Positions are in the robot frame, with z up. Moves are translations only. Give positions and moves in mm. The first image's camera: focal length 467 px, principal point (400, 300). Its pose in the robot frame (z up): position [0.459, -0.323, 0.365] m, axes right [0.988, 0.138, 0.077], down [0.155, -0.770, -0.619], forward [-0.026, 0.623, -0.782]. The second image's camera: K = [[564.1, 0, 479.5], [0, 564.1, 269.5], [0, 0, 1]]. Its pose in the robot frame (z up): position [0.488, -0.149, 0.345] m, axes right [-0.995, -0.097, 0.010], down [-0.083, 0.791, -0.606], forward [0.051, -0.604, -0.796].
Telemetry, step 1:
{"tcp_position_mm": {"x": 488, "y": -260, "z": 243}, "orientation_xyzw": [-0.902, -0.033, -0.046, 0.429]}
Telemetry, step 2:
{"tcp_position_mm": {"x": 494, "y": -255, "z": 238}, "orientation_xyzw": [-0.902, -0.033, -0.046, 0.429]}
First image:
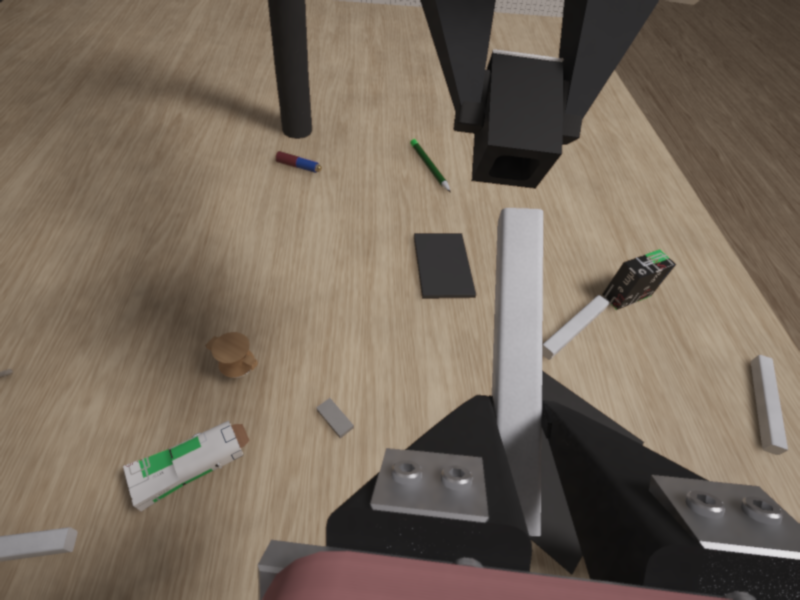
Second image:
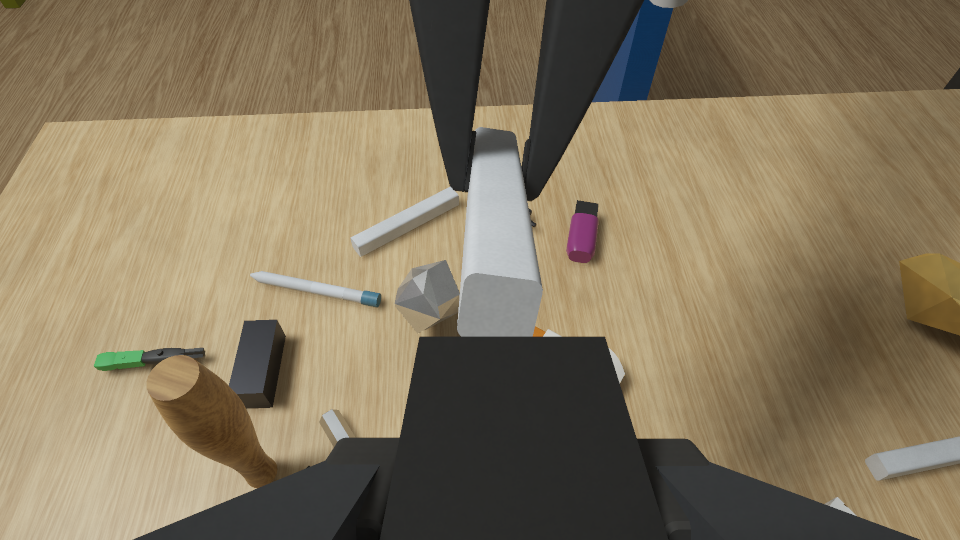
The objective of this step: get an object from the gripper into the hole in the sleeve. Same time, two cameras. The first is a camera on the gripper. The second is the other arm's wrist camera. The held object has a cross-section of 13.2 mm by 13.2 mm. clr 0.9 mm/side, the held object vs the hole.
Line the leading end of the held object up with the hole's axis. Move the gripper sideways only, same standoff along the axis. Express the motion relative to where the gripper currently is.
{"x": -2, "y": 1, "z": -3}
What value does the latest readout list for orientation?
[-0.902, -0.033, -0.046, 0.429]
